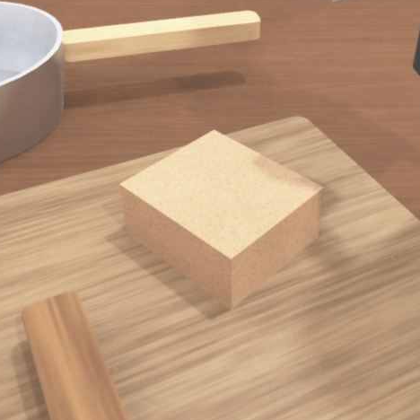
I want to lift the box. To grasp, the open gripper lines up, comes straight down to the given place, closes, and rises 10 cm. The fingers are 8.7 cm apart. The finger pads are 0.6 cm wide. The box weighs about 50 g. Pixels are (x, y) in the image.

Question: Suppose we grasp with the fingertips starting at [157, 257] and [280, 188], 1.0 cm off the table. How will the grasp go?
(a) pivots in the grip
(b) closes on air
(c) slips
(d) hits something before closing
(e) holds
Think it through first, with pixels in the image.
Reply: Way in: clear.
The fingers overlap it by 2.5 cm from their tips.
Width at the pads: 7.3 cm
Once gripped, the pads press on it about 5° from head-on.
Weight: about 50 g
Center of mass: [221, 211], 0.1 cm horizontally from the middle of where it's gripped
The pads can hold that.
Answer: e
